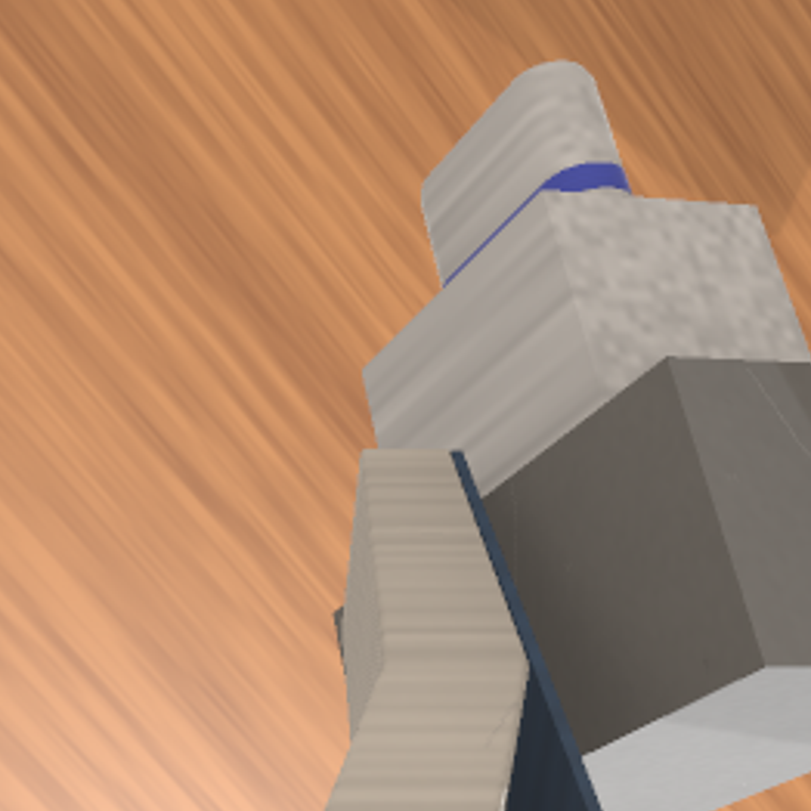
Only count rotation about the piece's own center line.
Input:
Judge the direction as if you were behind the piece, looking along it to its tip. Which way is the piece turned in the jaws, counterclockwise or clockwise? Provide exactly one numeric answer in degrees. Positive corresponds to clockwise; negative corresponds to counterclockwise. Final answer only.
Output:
+16

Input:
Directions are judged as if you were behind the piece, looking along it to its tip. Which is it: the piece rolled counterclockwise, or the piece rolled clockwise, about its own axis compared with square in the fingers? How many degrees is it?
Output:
clockwise, 16°
